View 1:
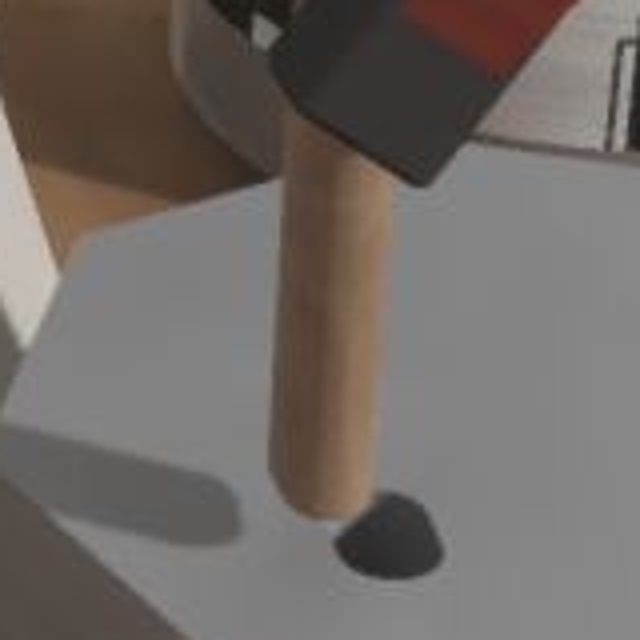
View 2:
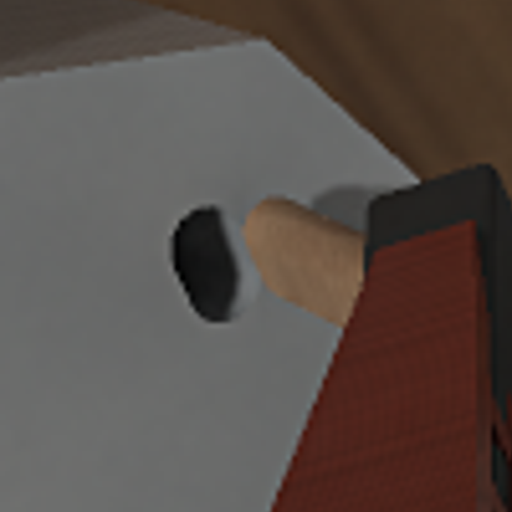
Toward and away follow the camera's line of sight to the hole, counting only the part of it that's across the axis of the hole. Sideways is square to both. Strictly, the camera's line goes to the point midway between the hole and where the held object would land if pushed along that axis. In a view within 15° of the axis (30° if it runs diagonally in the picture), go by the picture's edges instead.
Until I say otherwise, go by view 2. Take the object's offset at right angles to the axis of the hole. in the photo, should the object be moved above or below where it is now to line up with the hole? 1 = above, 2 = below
2

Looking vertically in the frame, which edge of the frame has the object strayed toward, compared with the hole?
The top edge

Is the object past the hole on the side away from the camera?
Yes

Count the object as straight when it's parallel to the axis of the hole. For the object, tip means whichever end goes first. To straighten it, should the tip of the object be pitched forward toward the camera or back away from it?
The tip should be pitched back away from the camera.

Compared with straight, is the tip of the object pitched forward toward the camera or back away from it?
The tip is pitched forward toward the camera.
